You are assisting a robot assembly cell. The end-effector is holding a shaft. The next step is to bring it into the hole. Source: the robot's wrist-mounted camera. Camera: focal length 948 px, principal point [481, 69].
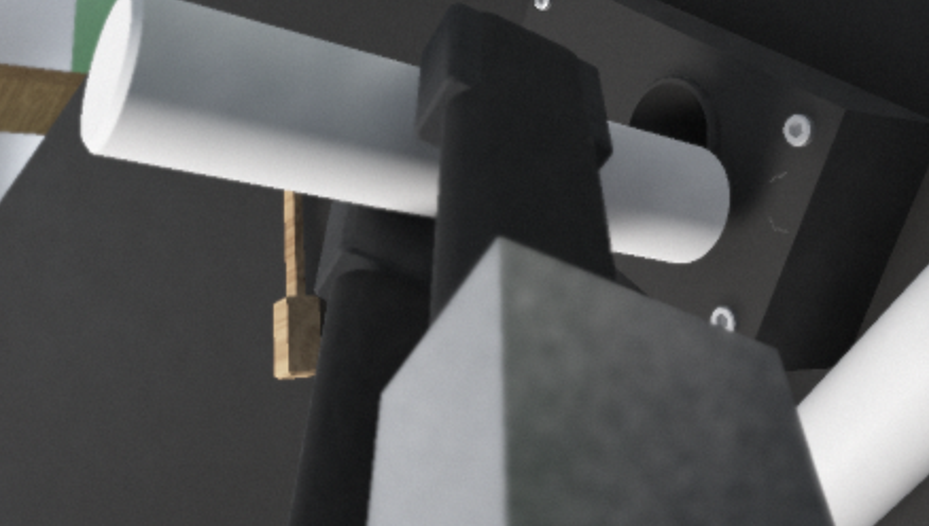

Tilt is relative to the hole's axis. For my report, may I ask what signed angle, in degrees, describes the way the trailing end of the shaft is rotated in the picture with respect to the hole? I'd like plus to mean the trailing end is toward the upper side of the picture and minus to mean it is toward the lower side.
+6.7°
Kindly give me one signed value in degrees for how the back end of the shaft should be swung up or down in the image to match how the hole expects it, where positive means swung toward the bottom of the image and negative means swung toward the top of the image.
+6.7°
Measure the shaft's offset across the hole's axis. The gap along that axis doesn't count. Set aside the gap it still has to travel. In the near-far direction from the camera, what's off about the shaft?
It's too near the camera.
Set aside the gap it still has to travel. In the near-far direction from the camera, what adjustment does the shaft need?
Move it farther from the camera.
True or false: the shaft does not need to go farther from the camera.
False
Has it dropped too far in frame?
Yes
